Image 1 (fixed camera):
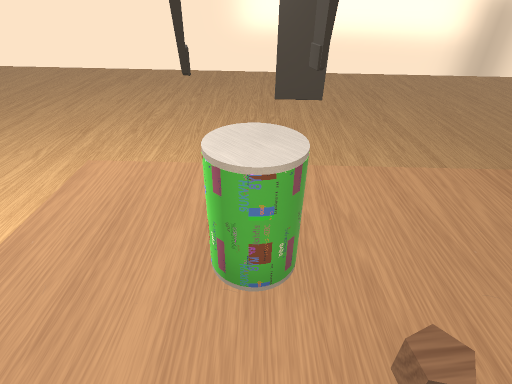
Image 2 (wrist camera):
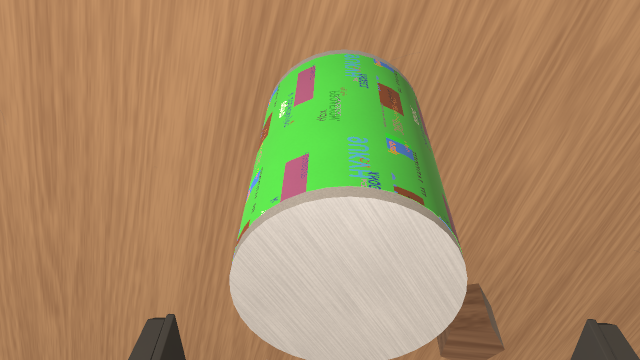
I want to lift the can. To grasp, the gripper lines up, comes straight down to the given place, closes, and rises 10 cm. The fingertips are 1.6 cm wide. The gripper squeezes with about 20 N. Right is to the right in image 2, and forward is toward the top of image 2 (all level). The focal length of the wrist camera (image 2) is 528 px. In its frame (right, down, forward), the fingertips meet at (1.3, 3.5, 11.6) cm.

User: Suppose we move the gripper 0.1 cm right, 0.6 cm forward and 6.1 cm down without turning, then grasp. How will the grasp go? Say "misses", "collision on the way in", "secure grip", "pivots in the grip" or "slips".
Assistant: slips

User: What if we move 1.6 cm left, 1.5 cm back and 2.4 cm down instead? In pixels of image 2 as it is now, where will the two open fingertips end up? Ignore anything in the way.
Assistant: (150, 300) and (467, 304)
